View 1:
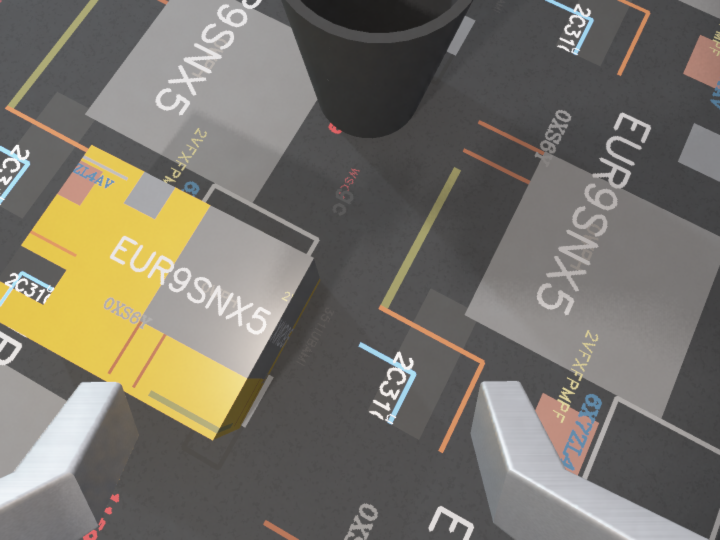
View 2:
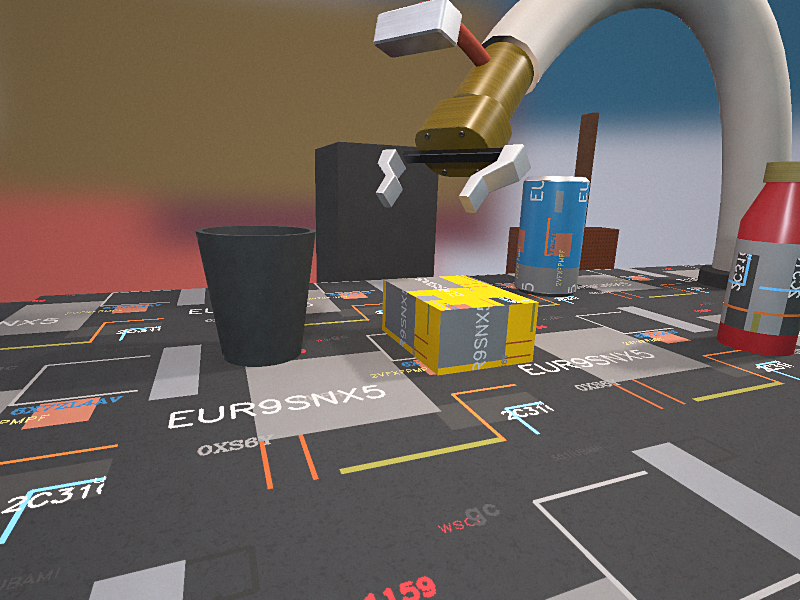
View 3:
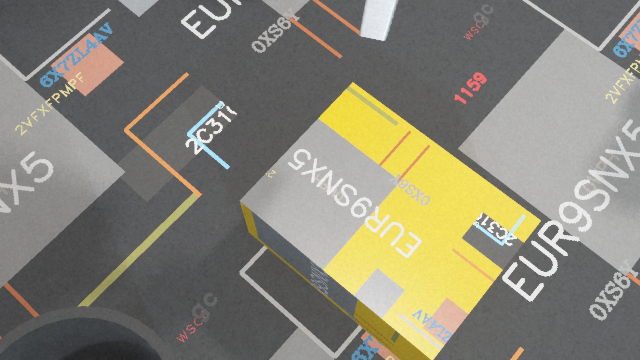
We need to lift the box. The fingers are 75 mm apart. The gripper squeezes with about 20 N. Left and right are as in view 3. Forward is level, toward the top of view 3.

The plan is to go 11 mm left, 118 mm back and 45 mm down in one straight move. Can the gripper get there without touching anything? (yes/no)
no
